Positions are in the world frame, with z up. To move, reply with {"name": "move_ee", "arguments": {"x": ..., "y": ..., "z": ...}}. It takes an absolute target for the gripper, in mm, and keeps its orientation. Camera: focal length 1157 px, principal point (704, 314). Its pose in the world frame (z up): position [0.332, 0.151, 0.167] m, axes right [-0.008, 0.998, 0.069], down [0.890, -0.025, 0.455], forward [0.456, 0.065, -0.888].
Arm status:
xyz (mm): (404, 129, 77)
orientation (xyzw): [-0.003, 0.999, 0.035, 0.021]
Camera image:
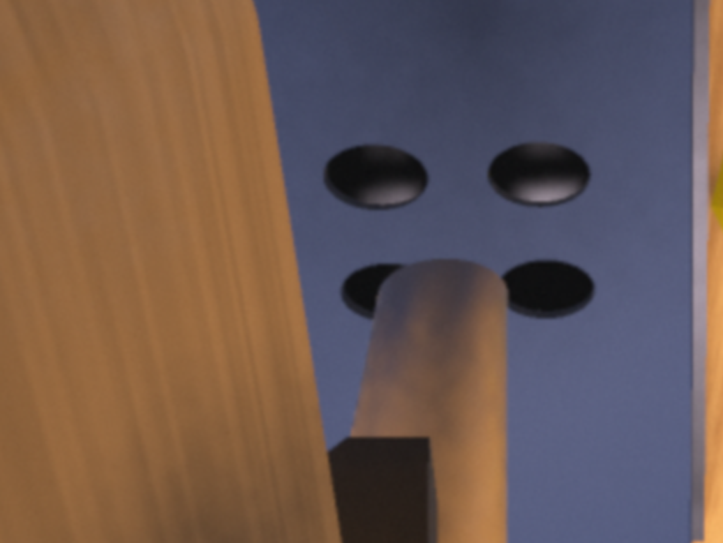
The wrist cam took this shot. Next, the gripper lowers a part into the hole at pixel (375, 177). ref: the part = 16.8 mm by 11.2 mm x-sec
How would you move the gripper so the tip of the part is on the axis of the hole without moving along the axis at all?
{"name": "move_ee", "arguments": {"x": 404, "y": 112, "z": 77}}

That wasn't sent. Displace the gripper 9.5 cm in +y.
{"name": "move_ee", "arguments": {"x": 404, "y": 224, "z": 77}}
